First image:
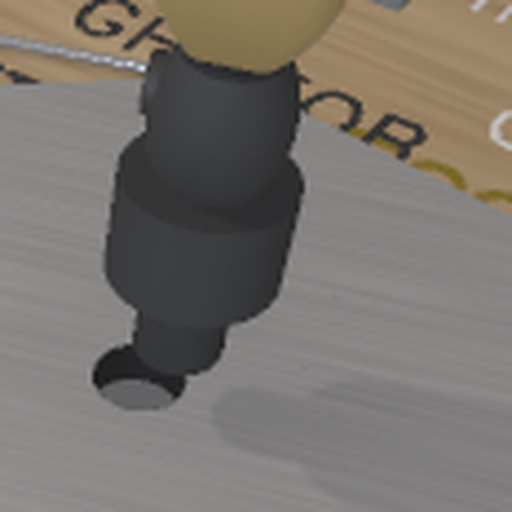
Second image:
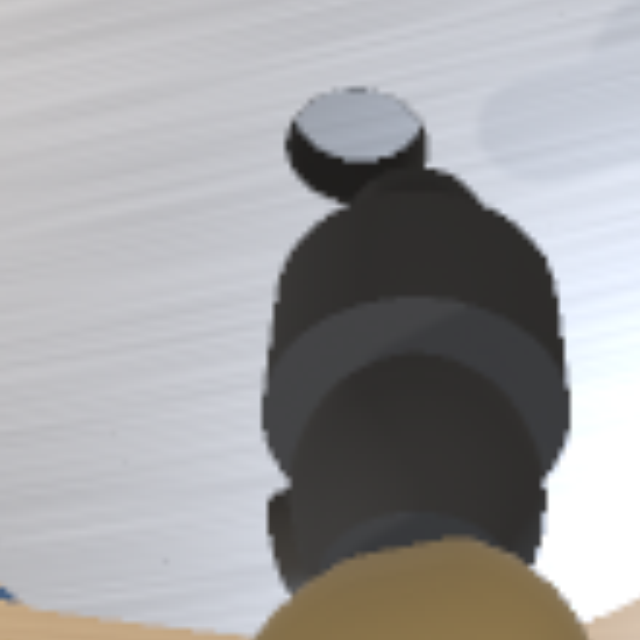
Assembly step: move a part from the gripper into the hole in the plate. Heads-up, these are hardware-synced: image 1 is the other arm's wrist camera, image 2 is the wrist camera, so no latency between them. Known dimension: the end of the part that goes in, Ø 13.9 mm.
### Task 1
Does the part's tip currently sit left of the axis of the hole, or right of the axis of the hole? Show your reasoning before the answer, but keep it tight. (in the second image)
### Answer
Leading end at (416, 222), hole at (357, 147)
Gap along the axis ≈ 11.3 mm
Pushed straight in, it lands at (416, 158)
Its miss has a component of 60.0 px right
Scale that way ≈ 9.5 px/mm
Offset = 60.0 / 9.5 = 6.3 mm
Final answer: right
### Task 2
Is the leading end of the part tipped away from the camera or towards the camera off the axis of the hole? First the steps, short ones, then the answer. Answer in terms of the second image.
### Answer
Leading end at (416, 222)
50 mm back along its center line: (416, 573)
If it were straight, that would be at (416, 603)
The difference has a component of 29.6 px towards the camera
At about 8.29 px/mm, that's 29.6 / 8.29 = 3.6 mm
Its rear end leans asin(3.6 / 50) = 4° that way, so its leading end points away from the camera
Final answer: away
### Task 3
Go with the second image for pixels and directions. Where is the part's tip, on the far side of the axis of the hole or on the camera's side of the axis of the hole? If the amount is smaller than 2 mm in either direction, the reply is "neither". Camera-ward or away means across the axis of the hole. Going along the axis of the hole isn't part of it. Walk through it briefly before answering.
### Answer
The second image: leading end at (416, 222), hole at (357, 147)
The first image: leading end at (177, 347), hole at (139, 377)
Let g be the gap along the axis, d the offset away from the second image's camera, and s the offset to the right in the second image
s ≈ 6.3 mm
In the second image it looks 7.2 mm out along the axis: 0.57 g + 0.82 d - 0.03 s = 7.2
In the first image it looks 5.2 mm out along the axis: 0.71 g - 0.63 d - 0.32 s = 5.2
Solving: g = 11.2 mm, d = 1.2 mm
Final answer: neither
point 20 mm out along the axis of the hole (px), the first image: (152, 283)
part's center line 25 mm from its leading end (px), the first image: (203, 213)
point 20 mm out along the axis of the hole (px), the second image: (350, 265)
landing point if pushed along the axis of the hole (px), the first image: (169, 398)
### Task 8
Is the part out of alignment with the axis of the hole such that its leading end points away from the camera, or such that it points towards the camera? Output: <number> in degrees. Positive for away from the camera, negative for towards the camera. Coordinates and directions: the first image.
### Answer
-4
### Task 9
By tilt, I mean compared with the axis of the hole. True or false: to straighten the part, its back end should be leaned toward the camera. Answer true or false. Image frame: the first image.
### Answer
true
